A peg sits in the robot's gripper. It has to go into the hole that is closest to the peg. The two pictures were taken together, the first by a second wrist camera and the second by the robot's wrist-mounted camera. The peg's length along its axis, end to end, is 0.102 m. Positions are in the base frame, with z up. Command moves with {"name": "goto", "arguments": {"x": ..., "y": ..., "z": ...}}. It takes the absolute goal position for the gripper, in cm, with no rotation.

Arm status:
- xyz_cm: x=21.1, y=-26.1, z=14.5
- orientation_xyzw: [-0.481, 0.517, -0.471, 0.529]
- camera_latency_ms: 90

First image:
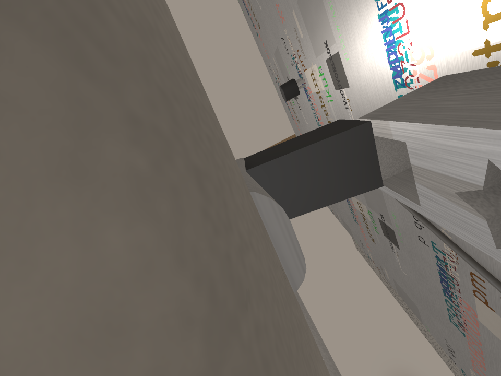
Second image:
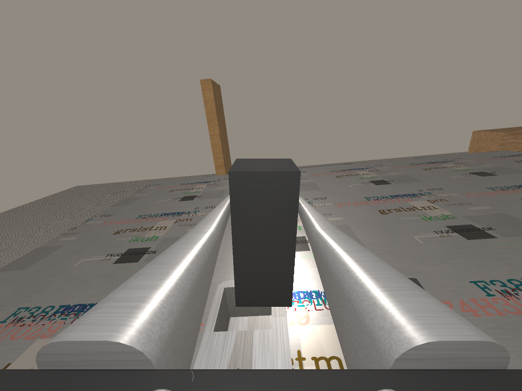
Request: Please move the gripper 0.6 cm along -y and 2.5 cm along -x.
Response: {"name": "goto", "arguments": {"x": 18.6, "y": -26.7, "z": 14.5}}
